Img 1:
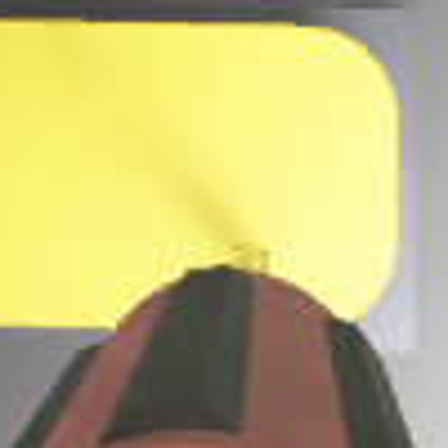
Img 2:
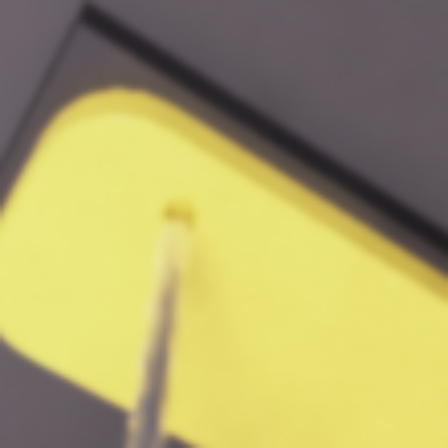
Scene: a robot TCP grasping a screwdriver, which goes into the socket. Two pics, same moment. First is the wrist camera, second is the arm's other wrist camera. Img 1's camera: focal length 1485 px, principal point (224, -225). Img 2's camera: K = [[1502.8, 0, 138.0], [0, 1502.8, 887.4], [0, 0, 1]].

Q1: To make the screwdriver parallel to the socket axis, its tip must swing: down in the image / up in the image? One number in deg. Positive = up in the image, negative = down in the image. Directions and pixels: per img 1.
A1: 0
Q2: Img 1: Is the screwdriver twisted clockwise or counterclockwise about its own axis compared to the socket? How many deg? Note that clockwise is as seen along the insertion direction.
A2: Hard to tell from this view: somewhere between 16° clockwise and 16° counterclockwise. A closer look or another angle would help.
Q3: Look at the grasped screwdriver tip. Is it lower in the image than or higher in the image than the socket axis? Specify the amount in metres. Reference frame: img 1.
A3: 0.0001 m higher
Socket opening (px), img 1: (250, 261)
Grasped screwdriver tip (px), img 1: (250, 264)
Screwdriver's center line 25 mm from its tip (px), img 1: (246, 294)
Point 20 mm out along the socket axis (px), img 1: (248, 283)
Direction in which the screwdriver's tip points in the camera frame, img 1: [0.03, 0.19, 0.98]
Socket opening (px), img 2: (179, 216)
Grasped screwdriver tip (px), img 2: (176, 234)
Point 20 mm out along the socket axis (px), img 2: (165, 308)
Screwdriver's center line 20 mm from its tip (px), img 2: (163, 328)
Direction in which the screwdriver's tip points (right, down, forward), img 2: [0.10, -0.82, 0.56]
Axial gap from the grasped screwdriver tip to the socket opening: 0.0039 m
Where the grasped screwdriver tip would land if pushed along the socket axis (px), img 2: (179, 216)
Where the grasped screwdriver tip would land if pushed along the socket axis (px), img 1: (250, 261)
